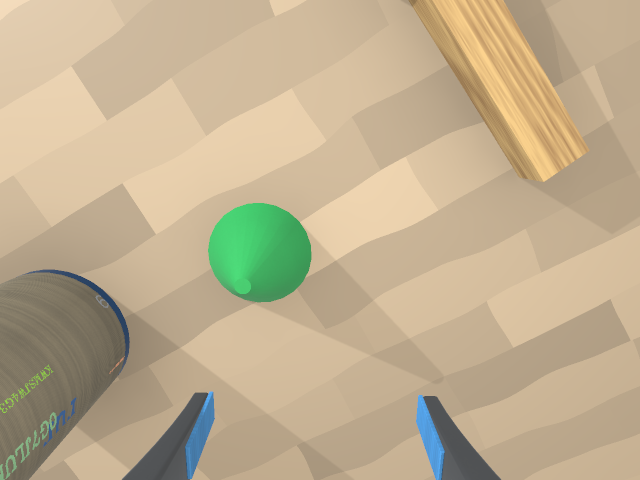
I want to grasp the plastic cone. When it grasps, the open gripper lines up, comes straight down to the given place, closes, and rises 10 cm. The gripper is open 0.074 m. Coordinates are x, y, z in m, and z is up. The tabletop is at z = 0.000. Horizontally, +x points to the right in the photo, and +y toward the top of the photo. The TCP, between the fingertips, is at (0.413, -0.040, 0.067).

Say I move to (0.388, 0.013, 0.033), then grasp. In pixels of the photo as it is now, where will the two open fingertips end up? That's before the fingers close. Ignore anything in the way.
(167, 240) and (344, 243)

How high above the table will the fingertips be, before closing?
0.033 m

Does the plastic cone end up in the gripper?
No.
